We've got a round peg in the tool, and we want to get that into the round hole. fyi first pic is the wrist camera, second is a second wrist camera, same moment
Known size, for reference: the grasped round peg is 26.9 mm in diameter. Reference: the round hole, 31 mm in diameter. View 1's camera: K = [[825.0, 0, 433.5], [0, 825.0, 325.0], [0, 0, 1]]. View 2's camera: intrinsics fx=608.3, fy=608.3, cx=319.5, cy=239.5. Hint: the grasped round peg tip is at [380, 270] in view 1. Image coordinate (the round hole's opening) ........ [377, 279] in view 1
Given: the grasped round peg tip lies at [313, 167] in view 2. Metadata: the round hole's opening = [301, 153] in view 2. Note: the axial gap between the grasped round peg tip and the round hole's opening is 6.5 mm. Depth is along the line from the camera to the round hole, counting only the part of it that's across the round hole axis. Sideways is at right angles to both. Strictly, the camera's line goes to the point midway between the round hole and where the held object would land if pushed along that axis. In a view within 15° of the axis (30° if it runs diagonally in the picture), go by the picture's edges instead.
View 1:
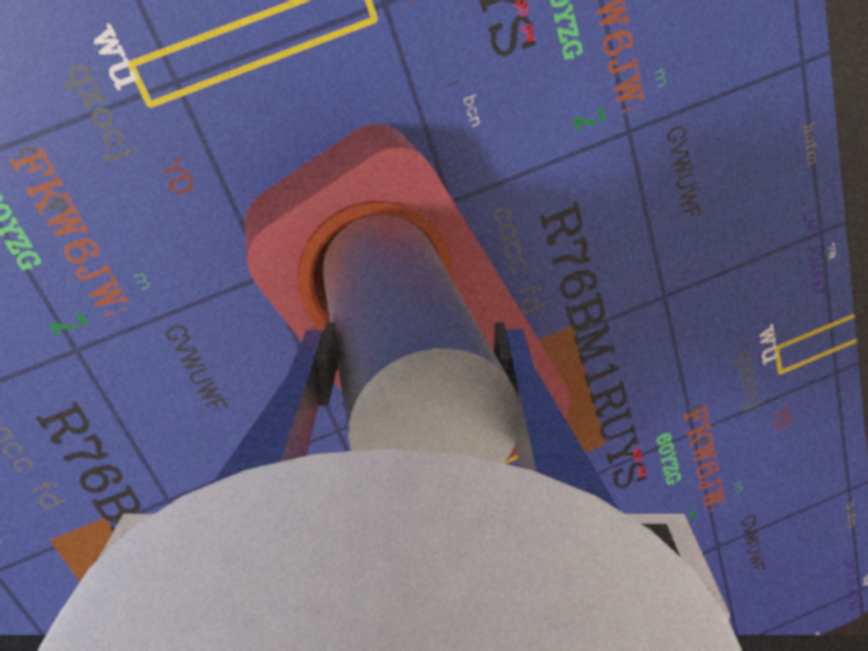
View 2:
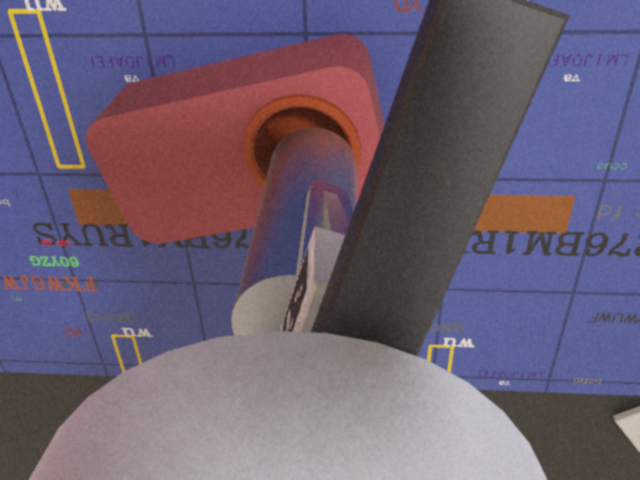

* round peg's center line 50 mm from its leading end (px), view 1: [412, 361]
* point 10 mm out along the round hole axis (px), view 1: [383, 294]
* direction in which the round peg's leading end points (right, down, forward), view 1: [-0.17, -0.39, 0.90]
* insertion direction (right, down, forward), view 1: [-0.22, -0.40, 0.89]
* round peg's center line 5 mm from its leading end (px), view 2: [312, 175]
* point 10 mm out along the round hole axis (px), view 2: [298, 169]
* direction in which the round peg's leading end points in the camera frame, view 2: [0.04, -0.55, 0.83]
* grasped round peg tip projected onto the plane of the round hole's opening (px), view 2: [315, 157]
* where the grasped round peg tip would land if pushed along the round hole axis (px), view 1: [376, 260]
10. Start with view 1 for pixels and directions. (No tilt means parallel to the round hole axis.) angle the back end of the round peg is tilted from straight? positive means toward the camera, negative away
+2°
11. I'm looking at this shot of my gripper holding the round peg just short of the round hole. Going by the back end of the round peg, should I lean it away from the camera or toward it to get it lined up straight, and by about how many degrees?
Away from the camera, 2°
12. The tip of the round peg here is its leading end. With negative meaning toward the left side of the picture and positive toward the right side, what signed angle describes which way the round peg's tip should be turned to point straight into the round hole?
-2°
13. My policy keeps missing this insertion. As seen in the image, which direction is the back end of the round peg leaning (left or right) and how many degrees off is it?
Left, 2 degrees
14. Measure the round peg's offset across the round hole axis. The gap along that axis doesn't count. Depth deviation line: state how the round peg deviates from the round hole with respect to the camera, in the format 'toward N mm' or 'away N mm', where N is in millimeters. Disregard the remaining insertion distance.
toward 4.4 mm
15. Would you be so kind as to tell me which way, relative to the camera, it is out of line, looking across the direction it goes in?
Toward the camera
